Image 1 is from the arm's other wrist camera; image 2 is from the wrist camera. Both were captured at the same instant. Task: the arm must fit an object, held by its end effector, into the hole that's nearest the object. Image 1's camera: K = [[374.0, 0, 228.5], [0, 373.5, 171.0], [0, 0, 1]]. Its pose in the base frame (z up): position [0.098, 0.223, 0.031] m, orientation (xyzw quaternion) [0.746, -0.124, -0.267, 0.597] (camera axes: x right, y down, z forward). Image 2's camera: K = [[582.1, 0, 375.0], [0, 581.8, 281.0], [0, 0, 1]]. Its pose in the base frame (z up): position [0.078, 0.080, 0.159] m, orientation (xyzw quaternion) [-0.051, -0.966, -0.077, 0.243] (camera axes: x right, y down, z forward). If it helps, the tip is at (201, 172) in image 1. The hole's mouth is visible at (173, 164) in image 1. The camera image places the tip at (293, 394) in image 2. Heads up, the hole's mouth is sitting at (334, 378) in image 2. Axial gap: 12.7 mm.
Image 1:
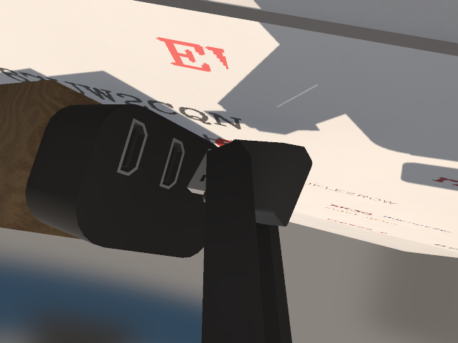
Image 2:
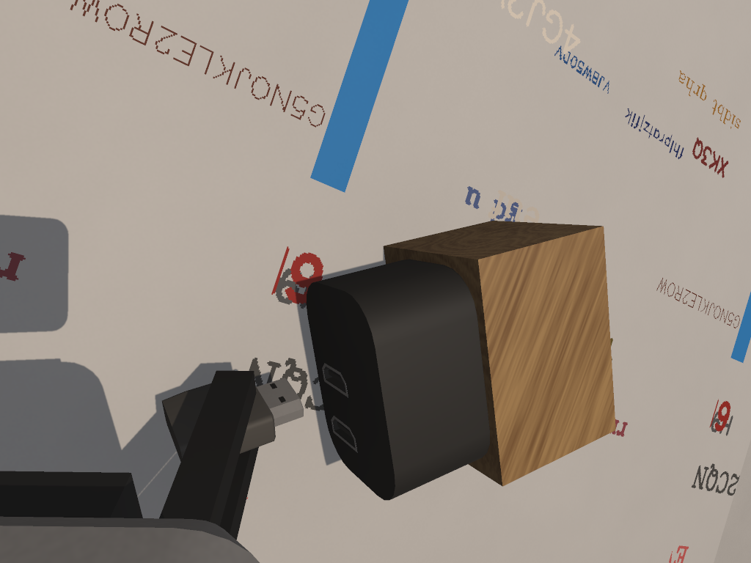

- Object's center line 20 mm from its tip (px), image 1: (256, 180)
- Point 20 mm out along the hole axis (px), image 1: (221, 171)
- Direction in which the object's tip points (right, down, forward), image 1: [-0.78, -0.11, 0.62]
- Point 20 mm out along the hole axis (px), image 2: (265, 401)
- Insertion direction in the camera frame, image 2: [0.87, -0.23, 0.44]
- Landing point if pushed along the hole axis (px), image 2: (335, 379)
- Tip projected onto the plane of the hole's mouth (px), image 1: (172, 167)

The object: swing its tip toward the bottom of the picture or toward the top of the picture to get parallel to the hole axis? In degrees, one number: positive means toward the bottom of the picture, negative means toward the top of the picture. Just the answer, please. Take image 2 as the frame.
0.0

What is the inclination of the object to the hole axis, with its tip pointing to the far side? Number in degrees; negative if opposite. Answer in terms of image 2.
0.0

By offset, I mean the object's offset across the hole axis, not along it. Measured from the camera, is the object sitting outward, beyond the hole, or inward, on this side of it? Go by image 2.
Inward

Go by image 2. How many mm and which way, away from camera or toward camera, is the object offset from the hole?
0.9 mm toward the camera.

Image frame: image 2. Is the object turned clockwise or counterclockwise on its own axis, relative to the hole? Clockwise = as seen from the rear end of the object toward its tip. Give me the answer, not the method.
Clockwise

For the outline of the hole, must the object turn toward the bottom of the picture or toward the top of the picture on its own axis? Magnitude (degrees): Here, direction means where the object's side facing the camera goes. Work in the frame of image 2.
18.8° up
